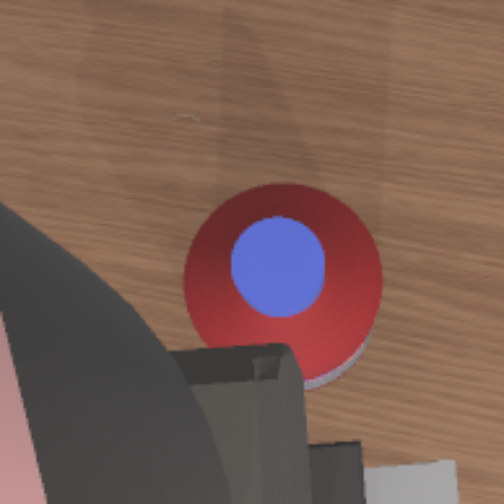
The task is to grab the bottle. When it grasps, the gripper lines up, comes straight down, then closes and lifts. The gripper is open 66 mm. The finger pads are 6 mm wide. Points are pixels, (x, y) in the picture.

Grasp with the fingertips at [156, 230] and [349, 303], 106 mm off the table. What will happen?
It's held firmly, and lifts cleanly.
